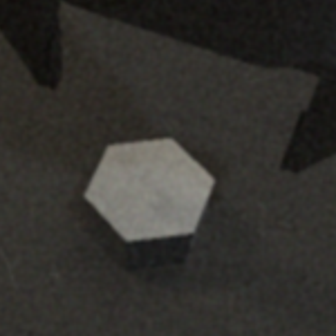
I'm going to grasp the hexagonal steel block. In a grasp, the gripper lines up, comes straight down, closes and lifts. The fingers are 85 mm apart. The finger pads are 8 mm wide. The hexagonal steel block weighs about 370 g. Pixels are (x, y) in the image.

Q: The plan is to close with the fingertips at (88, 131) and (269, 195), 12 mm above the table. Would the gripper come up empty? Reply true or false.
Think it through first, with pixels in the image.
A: Way in: clear.
The fingers overlap it by 13 mm from their tips.
They only catch its edge, so the first finger pushes it aside.
Answer: true
